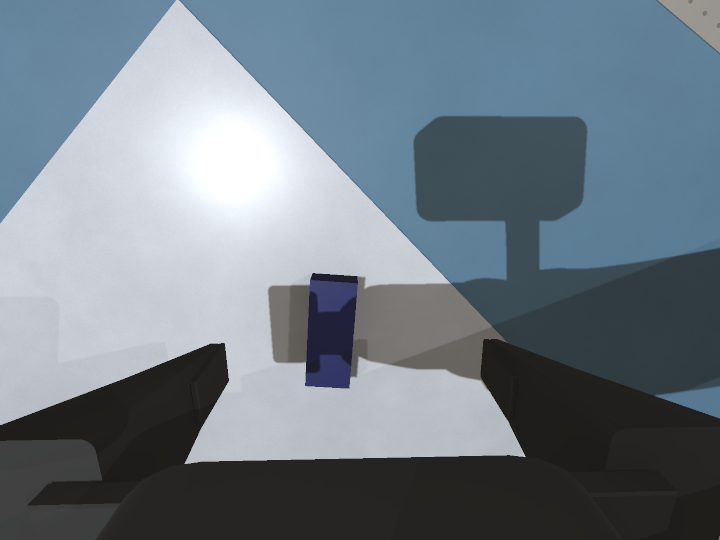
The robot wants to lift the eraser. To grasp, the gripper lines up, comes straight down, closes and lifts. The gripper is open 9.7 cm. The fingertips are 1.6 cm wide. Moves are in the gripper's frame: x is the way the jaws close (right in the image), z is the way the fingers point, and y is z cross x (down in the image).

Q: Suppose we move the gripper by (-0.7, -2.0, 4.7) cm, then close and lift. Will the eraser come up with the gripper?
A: Yes
